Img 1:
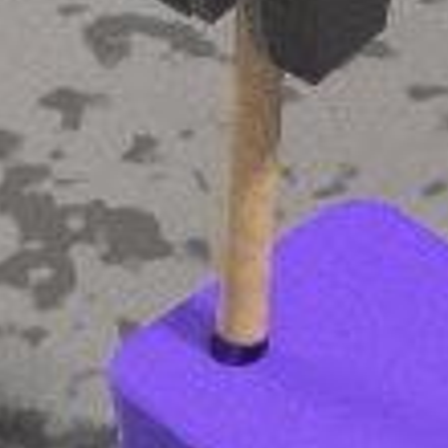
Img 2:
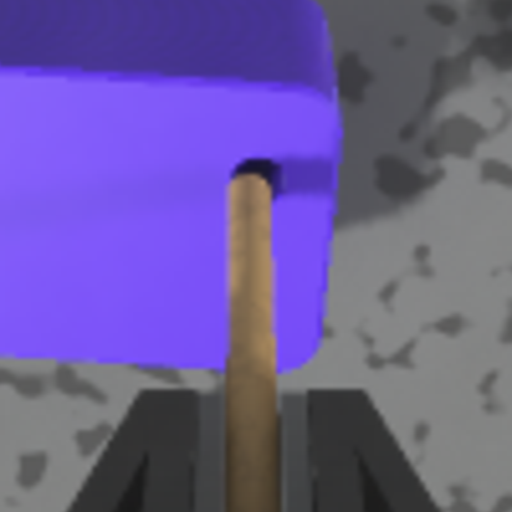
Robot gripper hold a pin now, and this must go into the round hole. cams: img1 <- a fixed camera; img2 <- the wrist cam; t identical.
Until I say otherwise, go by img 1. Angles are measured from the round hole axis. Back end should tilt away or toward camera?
toward

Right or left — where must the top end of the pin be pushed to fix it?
It must be pushed to the left.

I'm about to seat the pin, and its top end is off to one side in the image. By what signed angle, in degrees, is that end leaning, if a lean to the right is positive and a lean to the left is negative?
7.0°

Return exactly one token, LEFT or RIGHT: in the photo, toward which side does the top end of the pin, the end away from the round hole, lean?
RIGHT

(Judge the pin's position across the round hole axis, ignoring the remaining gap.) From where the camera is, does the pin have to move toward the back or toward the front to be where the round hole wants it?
back

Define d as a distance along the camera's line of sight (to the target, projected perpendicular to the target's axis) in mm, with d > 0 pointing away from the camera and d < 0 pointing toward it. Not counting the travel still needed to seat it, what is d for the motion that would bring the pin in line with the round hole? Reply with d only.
0.8
